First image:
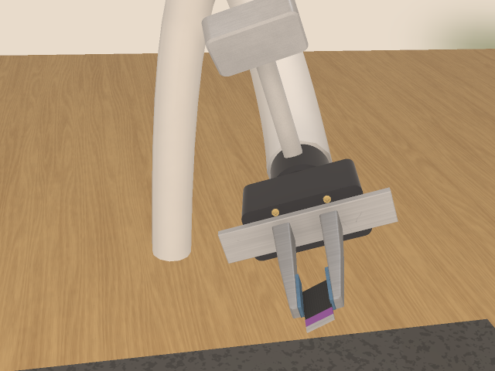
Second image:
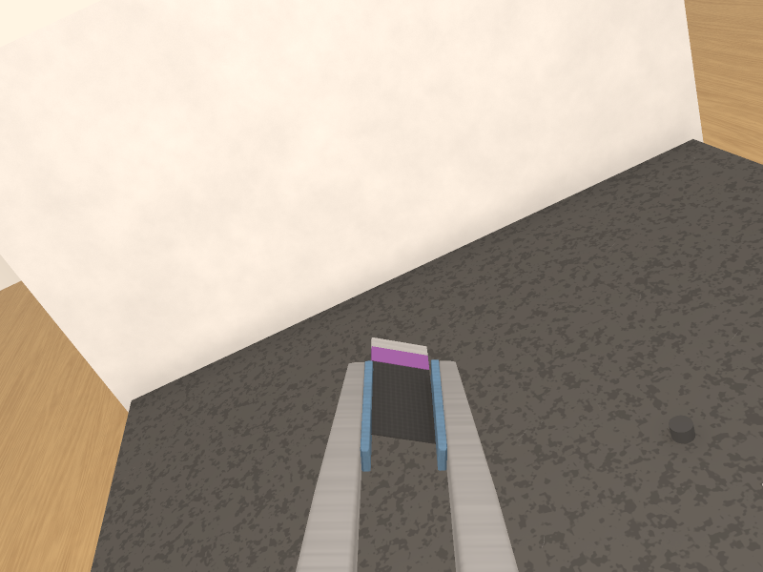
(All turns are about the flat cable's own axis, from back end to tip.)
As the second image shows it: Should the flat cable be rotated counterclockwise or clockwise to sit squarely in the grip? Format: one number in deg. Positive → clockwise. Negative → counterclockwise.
-15

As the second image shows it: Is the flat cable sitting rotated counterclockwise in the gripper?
no
